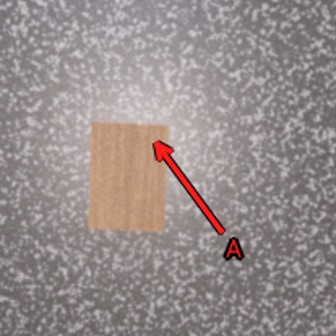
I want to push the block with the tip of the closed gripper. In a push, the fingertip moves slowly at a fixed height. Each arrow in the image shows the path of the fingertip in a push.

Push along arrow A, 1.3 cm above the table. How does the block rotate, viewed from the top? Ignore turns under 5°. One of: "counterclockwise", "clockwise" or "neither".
counterclockwise

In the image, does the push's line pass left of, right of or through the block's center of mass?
Right of it

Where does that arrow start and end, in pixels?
From (221, 231) to (157, 144)
